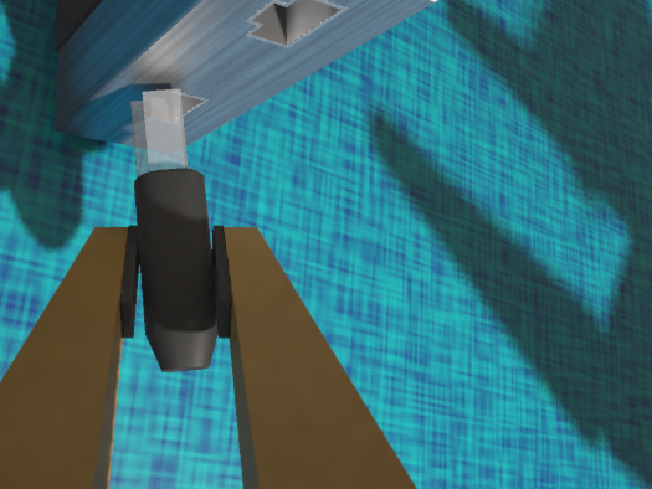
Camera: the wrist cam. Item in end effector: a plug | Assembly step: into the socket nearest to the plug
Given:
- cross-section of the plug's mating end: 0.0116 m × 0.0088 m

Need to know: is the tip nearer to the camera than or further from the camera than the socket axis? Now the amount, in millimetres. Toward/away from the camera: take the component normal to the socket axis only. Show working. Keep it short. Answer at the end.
Tip at [162, 103], socket at [171, 107]
Gap along the axis ≈ 1.9 mm
Pushed straight in, it lands at [162, 93]
Its miss has a component of 13.9 px nearer to the camera
Scale that way ≈ 2.18 px/mm
Offset = 13.9 / 2.18 = 6.4 mm
Final answer: Nearer, 6.4 mm

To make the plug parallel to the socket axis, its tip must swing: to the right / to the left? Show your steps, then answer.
Tip at [162, 103]
30 mm back along its center line: [176, 266]
If it were straight, that would be at [161, 267]
The difference has a component of 15.1 px to the right
At about 5.87 px/mm, that's 15.1 / 5.87 = 2.6 mm
Its back end leans asin(2.6 / 30) = 5° that way, so its tip points to the left
Final answer: Right

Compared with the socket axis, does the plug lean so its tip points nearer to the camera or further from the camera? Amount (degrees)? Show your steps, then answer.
Tip at [162, 103]
30 mm back along its center line: [176, 266]
If it were straight, that would be at [161, 267]
The difference has a component of 0.9 px nearer to the camera
At about 1.0 px/mm, that's 0.9 / 1.0 = 0.9 mm
Its back end leans asin(0.9 / 30) = 2° that way, so its tip points further from the camera
Final answer: Further, 2 degrees

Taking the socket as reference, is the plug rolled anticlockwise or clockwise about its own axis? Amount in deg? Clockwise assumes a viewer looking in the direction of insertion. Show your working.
Across its tip, its midline runs from [137, 105] to [186, 101]
Matched to the socket, that would run from [140, 100] to [183, 107]
So it's rolled about 30° anticlockwise
Final answer: Anticlockwise, 30 degrees

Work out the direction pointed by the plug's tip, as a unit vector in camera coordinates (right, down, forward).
[-0.09, -0.96, 0.25]

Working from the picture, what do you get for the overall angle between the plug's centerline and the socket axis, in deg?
5 degrees
